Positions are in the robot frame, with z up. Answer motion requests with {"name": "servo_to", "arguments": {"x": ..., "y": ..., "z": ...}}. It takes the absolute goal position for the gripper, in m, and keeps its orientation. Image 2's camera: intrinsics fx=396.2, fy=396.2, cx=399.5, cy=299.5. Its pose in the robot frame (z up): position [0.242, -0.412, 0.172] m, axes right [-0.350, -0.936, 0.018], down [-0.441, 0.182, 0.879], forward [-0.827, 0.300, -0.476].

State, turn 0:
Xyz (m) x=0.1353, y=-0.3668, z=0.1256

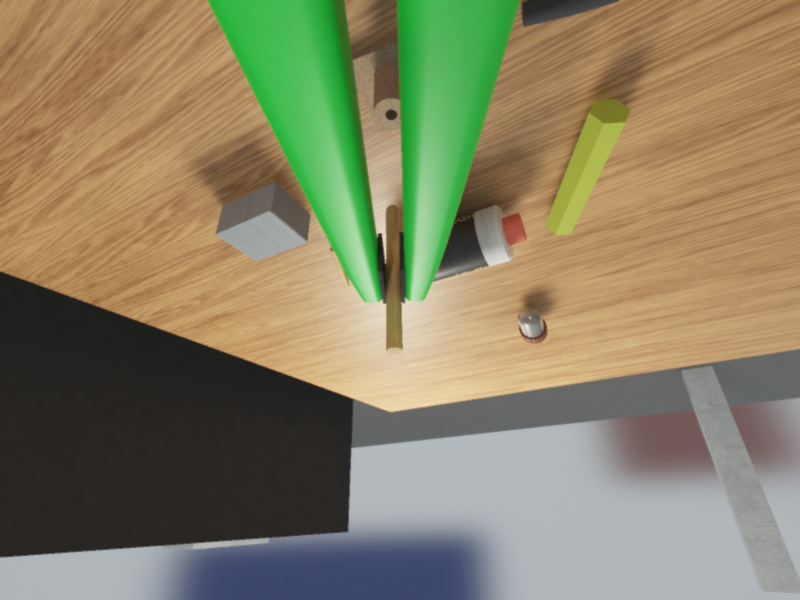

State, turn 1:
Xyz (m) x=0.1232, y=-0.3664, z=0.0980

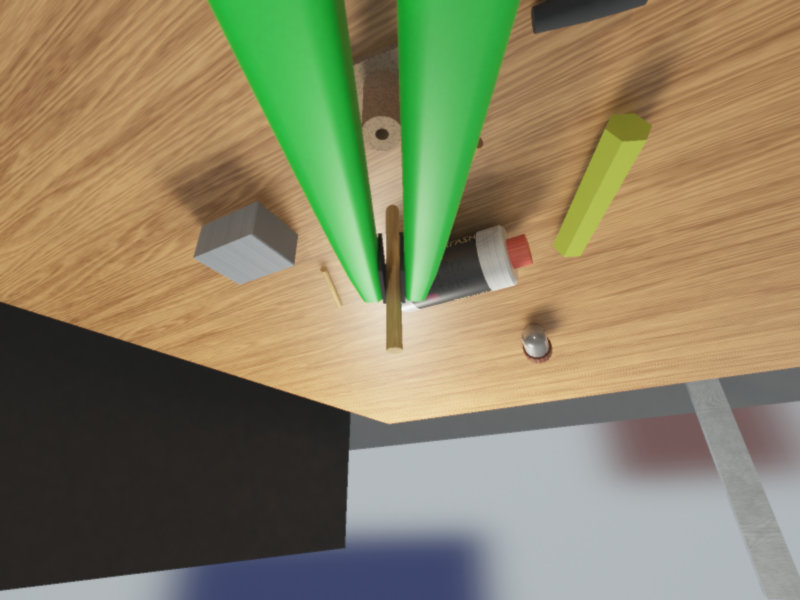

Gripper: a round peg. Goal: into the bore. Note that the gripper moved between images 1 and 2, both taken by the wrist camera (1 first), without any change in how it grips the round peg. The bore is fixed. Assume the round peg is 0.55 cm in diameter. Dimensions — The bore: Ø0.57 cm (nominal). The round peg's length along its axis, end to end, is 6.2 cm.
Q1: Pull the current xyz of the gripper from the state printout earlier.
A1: x=0.1232, y=-0.3664, z=0.0980
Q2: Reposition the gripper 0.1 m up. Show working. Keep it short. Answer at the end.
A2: Now at x=0.1232, y=-0.3664, z=0.0980
Move by x=0.0000, y=0.0000, z=0.1000
x: 0.1232 + 0.0000 = 0.1232
y: -0.3664 + 0.0000 = -0.3664
z: 0.0980 + 0.1000 = 0.1980
Answer: {"name": "servo_to", "arguments": {"x": 0.1232, "y": -0.3664, "z": 0.1980}}
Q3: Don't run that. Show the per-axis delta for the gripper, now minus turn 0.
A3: x=-0.0121, y=0.0004, z=-0.0276
